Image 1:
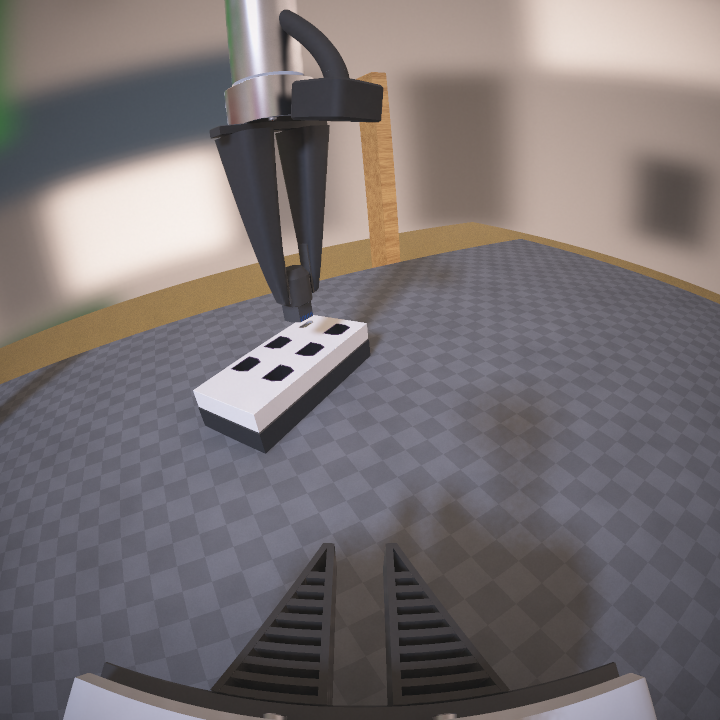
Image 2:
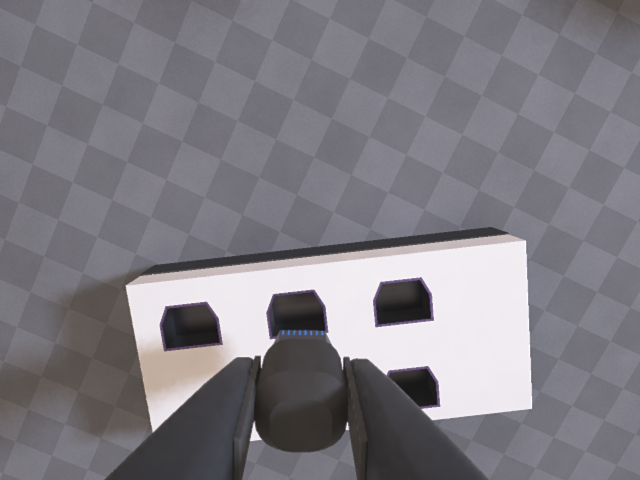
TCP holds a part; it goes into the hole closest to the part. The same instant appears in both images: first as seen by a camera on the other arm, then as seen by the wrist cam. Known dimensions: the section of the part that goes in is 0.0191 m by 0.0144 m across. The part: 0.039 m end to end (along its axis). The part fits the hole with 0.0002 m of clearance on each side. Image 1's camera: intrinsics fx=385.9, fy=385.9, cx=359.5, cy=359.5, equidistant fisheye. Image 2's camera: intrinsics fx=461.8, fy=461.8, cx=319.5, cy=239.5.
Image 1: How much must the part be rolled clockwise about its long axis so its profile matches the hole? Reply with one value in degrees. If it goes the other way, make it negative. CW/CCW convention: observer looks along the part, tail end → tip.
-8
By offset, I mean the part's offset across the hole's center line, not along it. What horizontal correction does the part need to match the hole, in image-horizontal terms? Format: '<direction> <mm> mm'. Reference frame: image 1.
right 3.9 mm
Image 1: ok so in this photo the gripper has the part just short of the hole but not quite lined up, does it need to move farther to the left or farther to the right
farther to the right
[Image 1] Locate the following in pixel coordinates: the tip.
(300, 317)
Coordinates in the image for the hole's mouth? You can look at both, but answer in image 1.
(310, 349)
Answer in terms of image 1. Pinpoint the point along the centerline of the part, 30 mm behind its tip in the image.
(294, 279)
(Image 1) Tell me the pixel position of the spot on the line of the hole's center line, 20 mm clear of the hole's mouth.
(307, 326)
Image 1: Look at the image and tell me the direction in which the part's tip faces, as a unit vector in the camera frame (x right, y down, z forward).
[0.09, 0.86, 0.49]
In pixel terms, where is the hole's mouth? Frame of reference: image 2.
(296, 314)
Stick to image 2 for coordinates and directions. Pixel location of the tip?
(302, 353)
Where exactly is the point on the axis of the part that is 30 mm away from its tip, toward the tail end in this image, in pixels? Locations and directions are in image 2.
(301, 404)
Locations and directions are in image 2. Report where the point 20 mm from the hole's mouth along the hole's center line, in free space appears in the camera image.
(294, 334)
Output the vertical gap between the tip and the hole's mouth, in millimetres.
27.7 mm
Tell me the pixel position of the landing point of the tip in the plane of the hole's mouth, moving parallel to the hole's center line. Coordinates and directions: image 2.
(303, 322)
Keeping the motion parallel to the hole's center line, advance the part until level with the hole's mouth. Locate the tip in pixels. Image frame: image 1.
(305, 350)
